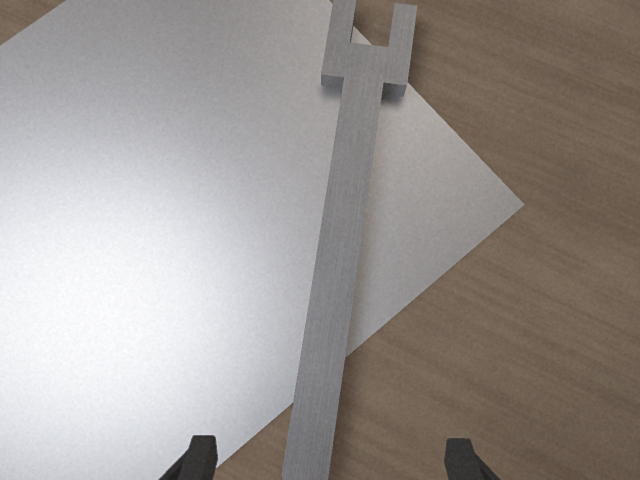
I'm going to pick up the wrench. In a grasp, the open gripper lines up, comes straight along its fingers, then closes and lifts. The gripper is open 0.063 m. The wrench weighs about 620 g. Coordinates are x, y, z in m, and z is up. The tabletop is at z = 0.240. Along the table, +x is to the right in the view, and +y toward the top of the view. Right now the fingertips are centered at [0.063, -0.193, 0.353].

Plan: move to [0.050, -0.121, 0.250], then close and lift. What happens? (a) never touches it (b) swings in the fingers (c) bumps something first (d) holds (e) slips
b

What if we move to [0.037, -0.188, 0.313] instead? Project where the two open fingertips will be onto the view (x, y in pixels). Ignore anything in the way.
[171, 408] and [347, 410]

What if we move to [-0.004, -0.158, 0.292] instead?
[93, 325] and [244, 326]

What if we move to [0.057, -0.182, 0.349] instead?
[200, 403] and [417, 406]

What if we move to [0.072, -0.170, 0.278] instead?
[278, 356] and [423, 357]
